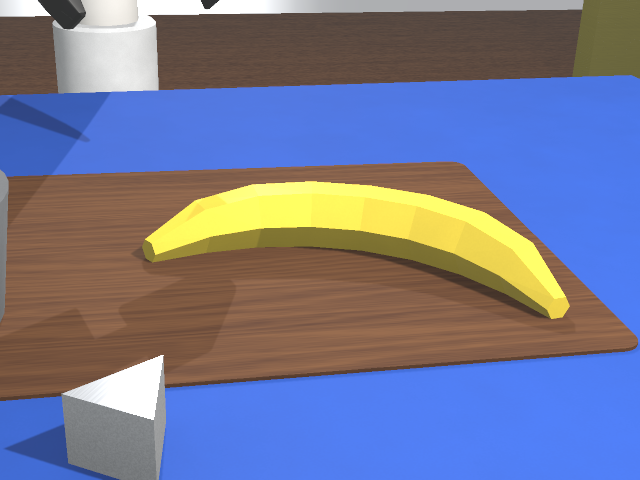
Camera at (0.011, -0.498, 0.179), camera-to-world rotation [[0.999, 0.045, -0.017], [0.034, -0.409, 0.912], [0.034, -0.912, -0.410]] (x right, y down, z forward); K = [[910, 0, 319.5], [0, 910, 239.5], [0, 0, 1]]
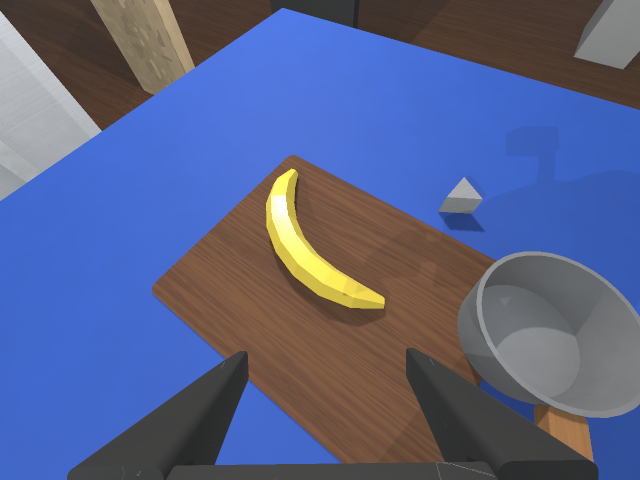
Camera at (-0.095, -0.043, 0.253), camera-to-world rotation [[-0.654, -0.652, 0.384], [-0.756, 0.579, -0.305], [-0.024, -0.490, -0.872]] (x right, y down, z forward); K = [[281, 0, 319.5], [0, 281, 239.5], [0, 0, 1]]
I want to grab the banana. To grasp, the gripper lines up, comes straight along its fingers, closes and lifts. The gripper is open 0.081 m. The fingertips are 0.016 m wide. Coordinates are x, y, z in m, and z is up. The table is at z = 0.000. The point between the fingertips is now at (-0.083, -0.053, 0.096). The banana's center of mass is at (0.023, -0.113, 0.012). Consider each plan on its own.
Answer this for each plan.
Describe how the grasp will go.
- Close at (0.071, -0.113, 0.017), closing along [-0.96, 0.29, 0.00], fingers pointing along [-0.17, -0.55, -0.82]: A finger hits the banana on the way in.
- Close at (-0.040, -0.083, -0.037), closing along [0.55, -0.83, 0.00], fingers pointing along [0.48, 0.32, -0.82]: A finger hits the table on the way in.
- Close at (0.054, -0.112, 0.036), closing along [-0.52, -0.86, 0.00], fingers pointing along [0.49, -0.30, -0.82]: The fingers miss it, and close on air.
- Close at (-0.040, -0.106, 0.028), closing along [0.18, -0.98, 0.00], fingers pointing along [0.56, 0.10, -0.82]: The fingers miss it, and close on air.
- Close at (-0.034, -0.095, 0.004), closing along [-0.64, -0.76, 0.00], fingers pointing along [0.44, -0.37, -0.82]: A finger hits the banana on the way in.
